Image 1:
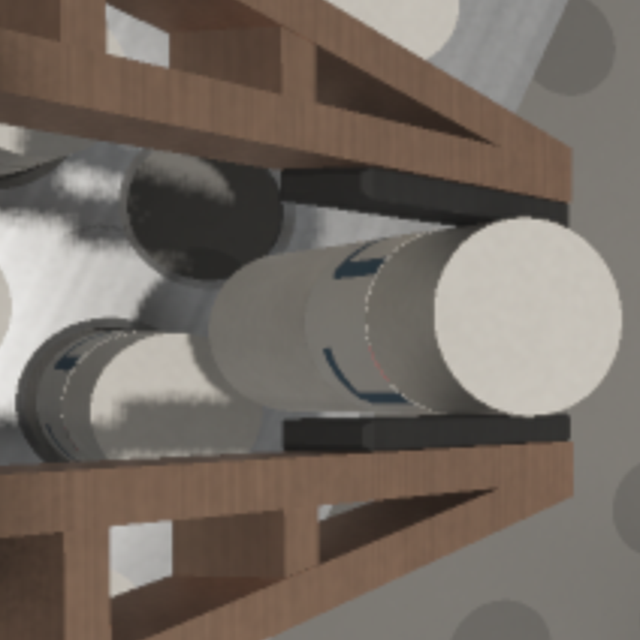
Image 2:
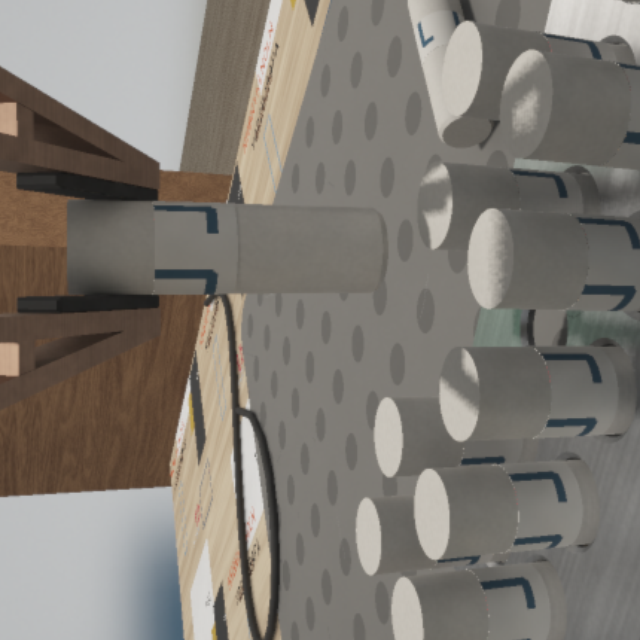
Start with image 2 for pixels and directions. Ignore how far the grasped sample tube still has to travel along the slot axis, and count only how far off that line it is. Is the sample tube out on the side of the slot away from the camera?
No

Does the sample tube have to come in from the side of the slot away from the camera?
No

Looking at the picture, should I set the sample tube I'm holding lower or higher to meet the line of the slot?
lower

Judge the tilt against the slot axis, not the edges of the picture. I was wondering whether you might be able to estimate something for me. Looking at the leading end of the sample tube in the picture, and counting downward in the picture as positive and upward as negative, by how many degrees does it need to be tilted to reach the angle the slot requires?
+2°

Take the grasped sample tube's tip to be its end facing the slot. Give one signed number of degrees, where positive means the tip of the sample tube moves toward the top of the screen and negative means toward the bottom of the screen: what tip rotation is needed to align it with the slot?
-2

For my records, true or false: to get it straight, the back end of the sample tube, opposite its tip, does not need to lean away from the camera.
True

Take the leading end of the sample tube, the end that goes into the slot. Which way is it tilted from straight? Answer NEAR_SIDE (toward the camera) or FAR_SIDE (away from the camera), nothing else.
NEAR_SIDE
